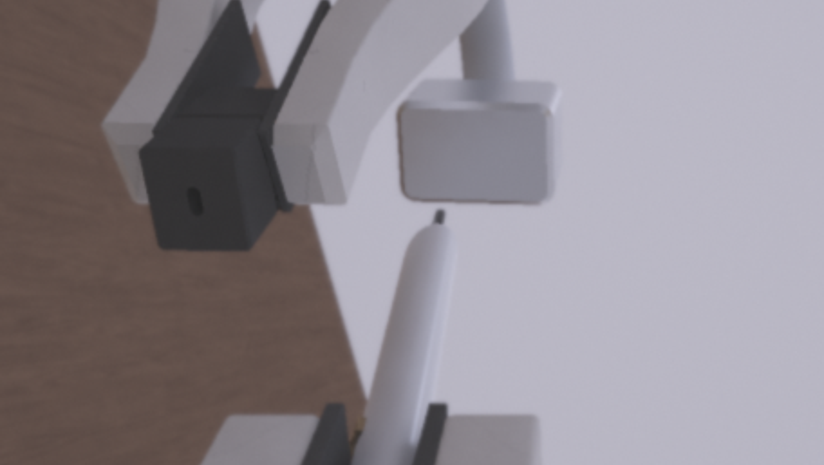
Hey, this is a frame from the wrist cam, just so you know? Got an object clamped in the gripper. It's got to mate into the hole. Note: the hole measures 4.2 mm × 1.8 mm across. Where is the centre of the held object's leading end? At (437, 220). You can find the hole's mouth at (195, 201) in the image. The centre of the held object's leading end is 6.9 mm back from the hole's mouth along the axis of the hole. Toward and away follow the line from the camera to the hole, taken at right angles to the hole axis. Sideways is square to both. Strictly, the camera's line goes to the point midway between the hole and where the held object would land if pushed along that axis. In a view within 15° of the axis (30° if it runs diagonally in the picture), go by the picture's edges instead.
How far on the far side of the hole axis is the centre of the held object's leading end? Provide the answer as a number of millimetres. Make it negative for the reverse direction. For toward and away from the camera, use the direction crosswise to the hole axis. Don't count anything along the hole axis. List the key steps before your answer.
Leading end at (437, 220), hole at (195, 201)
Gap along the axis ≈ 6.9 mm
Pushed straight in, it lands at (447, 196)
Its miss has a component of 134.8 px nearer to the camera
Scale that way ≈ 6.6 px/mm
Offset = 134.8 / 6.6 = 20.4 mm
Answer: -20.4
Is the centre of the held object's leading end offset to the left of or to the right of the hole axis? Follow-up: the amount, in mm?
26.8 mm right
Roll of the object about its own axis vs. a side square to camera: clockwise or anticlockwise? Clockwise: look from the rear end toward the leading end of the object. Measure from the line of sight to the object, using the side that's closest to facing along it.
clockwise
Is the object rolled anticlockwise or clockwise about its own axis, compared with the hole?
clockwise
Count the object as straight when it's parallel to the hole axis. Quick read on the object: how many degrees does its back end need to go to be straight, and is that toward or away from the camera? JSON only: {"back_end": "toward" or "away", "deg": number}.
{"back_end": "away", "deg": 3}
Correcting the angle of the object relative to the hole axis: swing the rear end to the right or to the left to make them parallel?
left
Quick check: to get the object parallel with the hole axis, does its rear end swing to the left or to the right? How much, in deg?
4 degrees left
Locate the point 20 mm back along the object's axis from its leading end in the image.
(419, 307)
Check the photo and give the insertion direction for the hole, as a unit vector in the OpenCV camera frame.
[0.03, -0.40, 0.92]
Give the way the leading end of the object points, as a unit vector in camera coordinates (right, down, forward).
[-0.07, -0.40, 0.91]
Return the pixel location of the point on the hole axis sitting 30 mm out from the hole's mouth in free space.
(80, 330)
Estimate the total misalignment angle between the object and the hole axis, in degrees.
6
